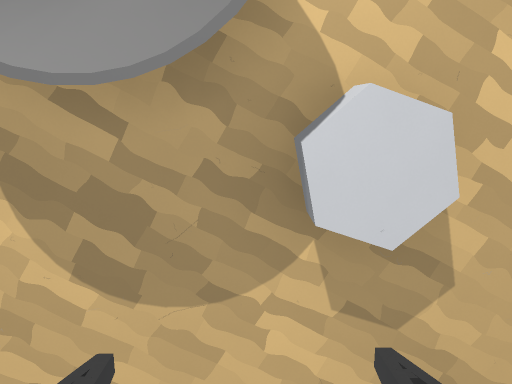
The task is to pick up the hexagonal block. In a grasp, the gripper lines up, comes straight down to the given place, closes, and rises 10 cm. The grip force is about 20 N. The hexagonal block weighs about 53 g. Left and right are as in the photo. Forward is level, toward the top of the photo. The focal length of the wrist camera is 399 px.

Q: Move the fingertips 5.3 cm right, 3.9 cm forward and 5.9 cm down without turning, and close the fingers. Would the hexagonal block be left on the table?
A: No

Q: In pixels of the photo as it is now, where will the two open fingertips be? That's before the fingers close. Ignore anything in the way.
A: (297, 172) and (468, 170)

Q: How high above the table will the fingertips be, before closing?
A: 1.9 cm
